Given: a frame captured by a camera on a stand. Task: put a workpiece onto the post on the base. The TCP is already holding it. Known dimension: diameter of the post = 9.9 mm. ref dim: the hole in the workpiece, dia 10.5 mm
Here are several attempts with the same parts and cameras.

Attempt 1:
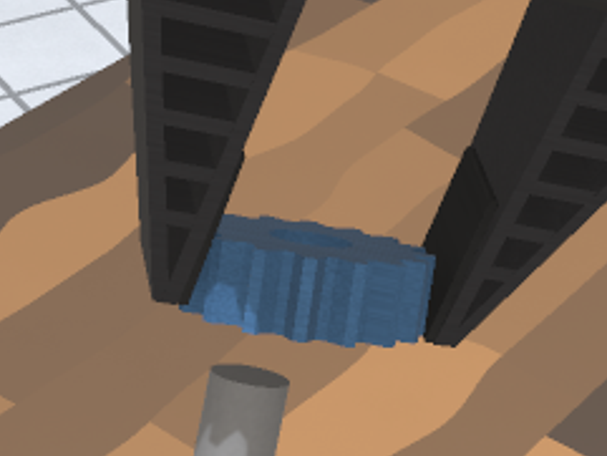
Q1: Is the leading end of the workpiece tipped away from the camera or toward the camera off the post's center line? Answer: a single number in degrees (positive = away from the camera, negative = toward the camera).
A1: -1
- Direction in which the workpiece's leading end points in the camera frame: [-0.16, 0.98, 0.14]
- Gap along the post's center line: 9 mm

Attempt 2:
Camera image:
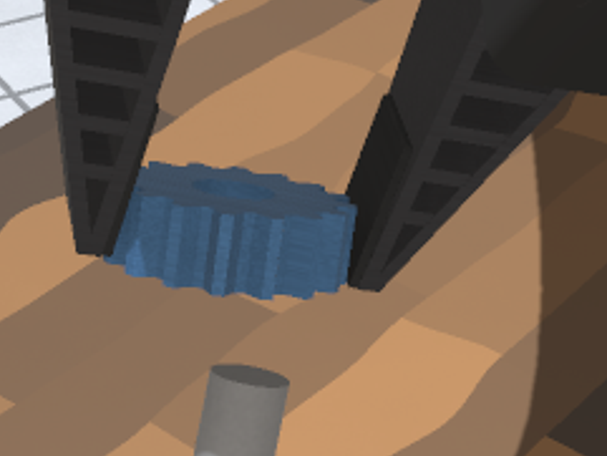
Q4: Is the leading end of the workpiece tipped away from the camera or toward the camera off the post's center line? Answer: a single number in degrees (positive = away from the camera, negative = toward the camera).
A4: 2
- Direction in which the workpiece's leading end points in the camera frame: [-0.15, 0.97, 0.21]
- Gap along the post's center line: 12 mm

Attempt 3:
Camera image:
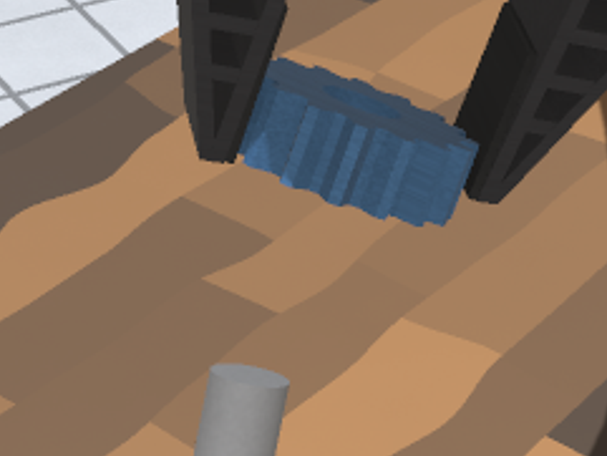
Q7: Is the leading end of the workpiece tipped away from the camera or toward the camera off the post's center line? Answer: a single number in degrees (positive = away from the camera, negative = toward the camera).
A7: 4
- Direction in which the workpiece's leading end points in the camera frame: [-0.36, 0.91, 0.22]
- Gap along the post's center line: 26 mm

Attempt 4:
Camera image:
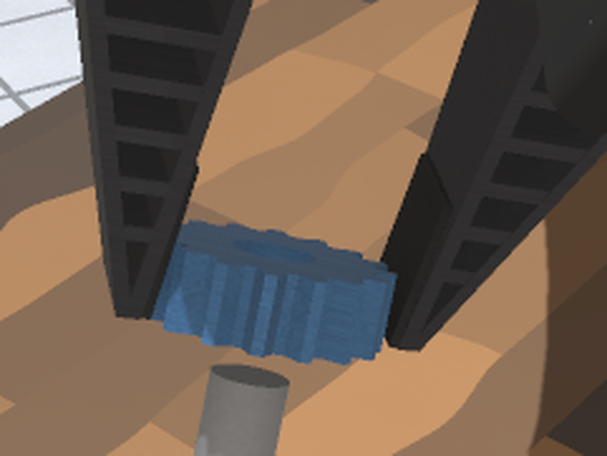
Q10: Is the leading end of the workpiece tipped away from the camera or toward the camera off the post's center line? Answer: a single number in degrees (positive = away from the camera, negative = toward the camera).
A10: 0
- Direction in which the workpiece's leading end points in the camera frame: [-0.21, 0.96, 0.16]
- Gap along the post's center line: 6 mm

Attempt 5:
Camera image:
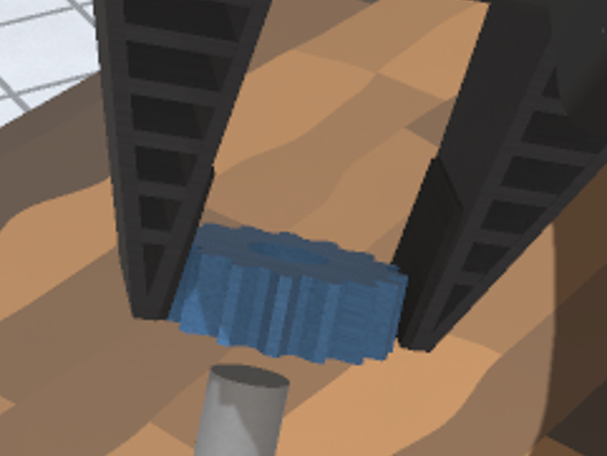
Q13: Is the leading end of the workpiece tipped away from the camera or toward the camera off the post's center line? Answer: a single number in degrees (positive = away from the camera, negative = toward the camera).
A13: 0
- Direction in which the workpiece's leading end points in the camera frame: [-0.21, 0.96, 0.16]
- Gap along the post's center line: 5 mm
